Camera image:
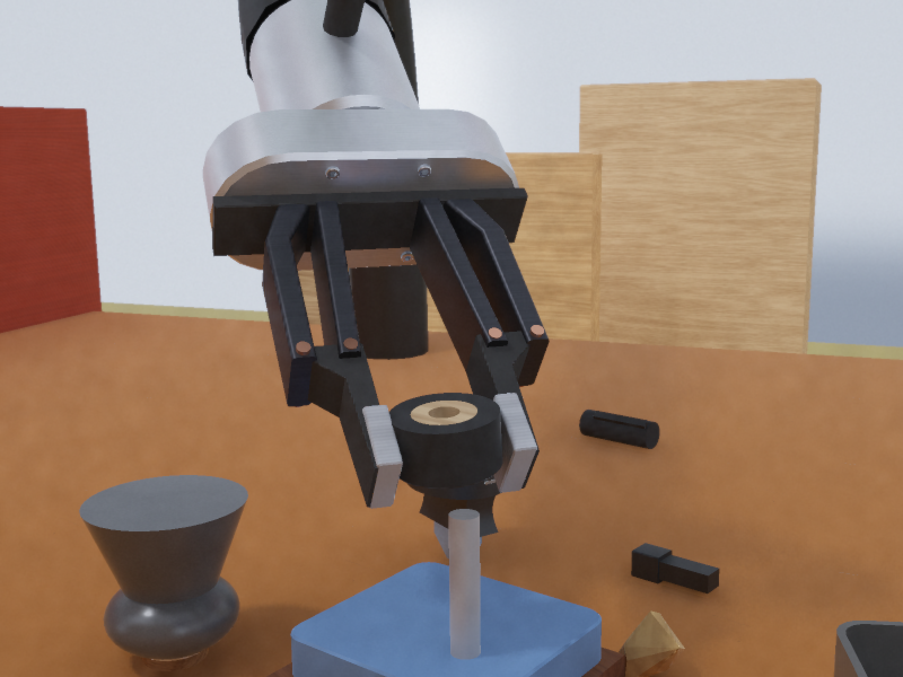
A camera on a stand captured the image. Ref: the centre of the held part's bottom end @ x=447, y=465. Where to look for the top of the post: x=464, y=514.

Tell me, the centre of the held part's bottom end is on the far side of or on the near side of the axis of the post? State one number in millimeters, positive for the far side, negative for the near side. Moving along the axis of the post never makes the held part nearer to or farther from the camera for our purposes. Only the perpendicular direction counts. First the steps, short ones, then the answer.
Lower end at x=447, y=465, post at x=464, y=514
Gap along the axis ≈ 12.5 mm
Pushed straight on, it lands at x=448, y=504
Its miss has a component of 10.2 px to the far side
Scale that way ≈ 1.14 px/mm
Offset = 10.2 / 1.14 = 8.9 mm
=> 8.9

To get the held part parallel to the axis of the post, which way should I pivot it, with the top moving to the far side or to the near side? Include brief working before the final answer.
If it were straight, the held part would be seen about 72° from end-on
It's seen about 66° from end-on
Its top leans 72 - 66 = 6° to the near side, so its lower end points to the far side
=> Far side

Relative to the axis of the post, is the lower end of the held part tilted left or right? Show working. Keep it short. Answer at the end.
Lower end at x=447, y=465
10 mm back along its center line: x=445, y=436
If it were straight, that would be at x=447, y=434
The difference has a component of 1.5 px left
At about 3.25 px/mm, that's 1.5 / 3.25 = 0.5 mm
Its top leans asin(0.5 / 10) = 3° that way, so its lower end points right
=> Right

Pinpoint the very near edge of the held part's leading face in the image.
x=447, y=489

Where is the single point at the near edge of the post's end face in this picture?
x=464, y=519

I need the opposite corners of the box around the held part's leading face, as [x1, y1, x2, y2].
[392, 444, 502, 489]

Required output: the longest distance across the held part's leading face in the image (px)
111 px

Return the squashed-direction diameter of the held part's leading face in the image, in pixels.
46 px

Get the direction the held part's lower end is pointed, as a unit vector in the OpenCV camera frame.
[0.06, 0.95, 0.30]
